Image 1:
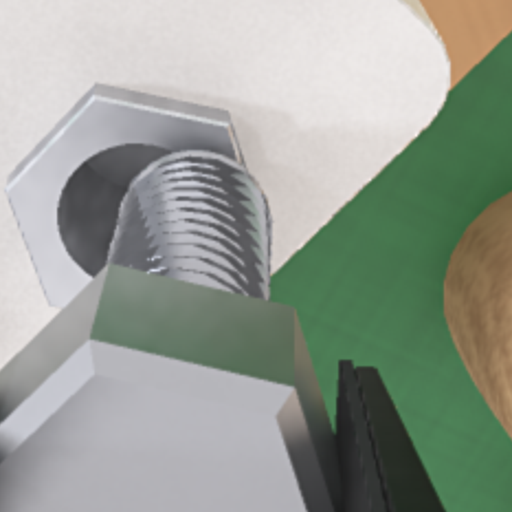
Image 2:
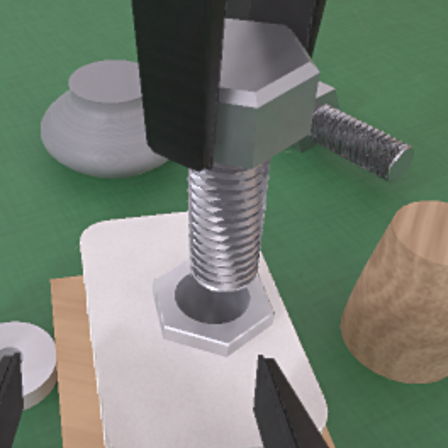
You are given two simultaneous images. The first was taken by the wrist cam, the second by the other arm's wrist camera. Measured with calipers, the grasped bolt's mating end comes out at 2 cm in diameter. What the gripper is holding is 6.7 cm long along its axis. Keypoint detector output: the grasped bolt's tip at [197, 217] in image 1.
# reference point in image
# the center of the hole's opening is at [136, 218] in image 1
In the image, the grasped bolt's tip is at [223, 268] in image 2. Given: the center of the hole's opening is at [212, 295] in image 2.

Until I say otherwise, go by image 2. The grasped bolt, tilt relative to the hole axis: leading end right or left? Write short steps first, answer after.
Leading end at [223, 268]
50 mm back along its center line: [230, 121]
If it were straight, that would be at [240, 114]
The difference has a component of 9.1 px left
At about 4.39 px/mm, that's 9.1 / 4.39 = 2.1 mm
Its back end leans asin(2.1 / 50) = 2° that way, so its leading end points right
So: Right

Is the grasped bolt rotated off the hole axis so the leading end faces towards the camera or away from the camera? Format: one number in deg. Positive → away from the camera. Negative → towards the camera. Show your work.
If it were straight, the grasped bolt would be seen about 46° from end-on
It's seen about 42° from end-on
Its back end leans 46 - 42 = 4° towards the camera, so its leading end points away from the camera
So: 4

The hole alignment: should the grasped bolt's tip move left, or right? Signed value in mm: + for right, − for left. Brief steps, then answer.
Leading end at [223, 268], hole at [212, 295]
Gap along the axis ≈ 3.6 mm
Pushed straight in, it lands at [222, 277]
Its miss has a component of 8.5 px right
Scale that way ≈ 3.52 px/mm
Offset = 8.5 / 3.52 = 2.4 mm
So: -2.4

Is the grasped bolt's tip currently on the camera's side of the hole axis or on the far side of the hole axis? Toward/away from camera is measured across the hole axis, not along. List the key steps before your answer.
Image 2: leading end at [223, 268], hole at [212, 295]
Image 1: leading end at [197, 217], hole at [136, 218]
Let g be the gap along the axis, d the offset away from image 2's camera, and s the offset to the right in image 2
s ≈ 2.4 mm
In image 2 it looks 8.1 mm out along the axis: 0.68 g + 0.73 d - 0.01 s = 8.1
In image 1 it looks -0.5 mm out along the axis: 0.41 g - 0.49 d + 0.77 s = -0.5
Solving: g = 3.6 mm, d = 7.8 mm
So: Far side

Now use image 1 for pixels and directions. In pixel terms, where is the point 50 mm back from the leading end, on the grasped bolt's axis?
[166, 421]

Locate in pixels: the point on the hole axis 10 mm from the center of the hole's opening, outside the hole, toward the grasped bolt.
[135, 250]

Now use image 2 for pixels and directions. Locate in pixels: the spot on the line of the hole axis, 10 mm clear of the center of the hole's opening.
[214, 270]

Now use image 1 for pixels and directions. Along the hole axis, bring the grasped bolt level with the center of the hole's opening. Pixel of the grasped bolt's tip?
[196, 206]

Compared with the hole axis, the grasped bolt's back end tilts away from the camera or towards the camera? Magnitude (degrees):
0 degrees
